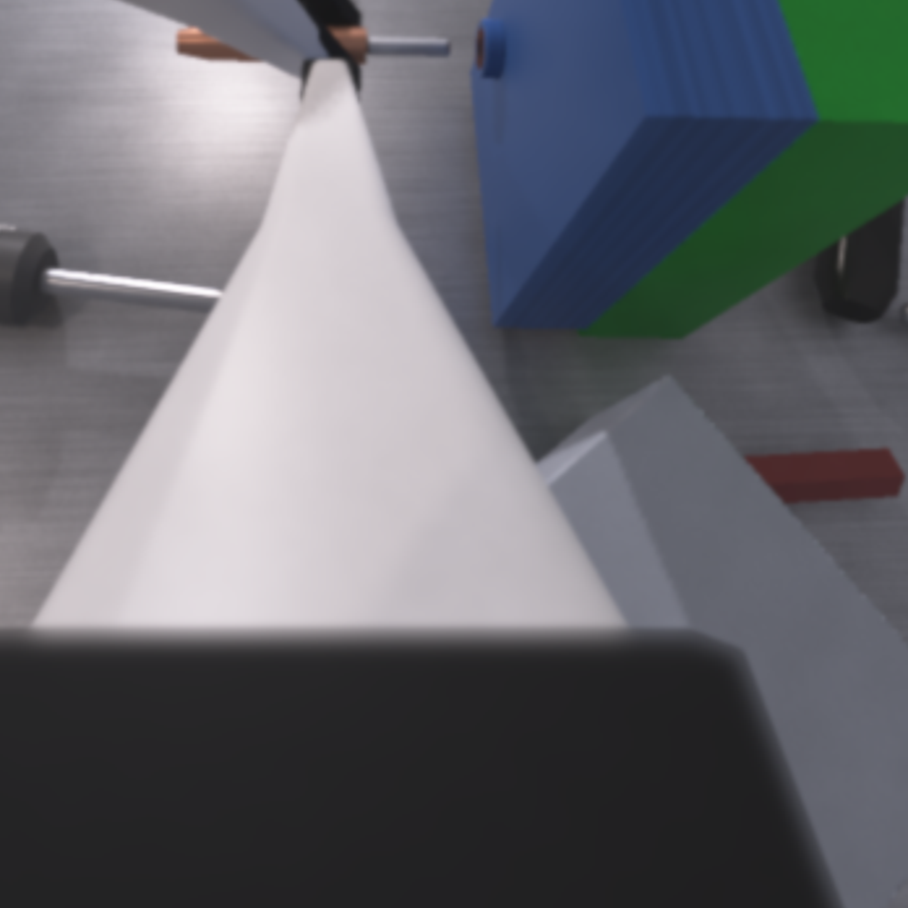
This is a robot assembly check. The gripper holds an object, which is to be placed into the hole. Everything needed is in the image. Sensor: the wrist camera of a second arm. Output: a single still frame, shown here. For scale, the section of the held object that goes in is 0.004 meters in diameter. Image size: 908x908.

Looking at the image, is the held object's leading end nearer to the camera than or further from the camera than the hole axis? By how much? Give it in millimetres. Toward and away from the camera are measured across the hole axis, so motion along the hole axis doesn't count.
Hard to tell from this view: probably between 11.0 mm nearer and 2.0 mm further. I'd look again from closer, or from another side.

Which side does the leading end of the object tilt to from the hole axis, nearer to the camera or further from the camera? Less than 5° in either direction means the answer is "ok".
ok

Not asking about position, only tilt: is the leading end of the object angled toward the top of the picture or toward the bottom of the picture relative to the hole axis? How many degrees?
0°

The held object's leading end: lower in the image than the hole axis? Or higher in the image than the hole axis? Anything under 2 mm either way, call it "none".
none
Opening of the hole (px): (480, 48)
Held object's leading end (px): (449, 48)
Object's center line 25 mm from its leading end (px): (333, 45)
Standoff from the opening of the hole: 6.6 mm
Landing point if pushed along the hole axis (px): (480, 48)
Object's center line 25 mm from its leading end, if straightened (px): (333, 45)
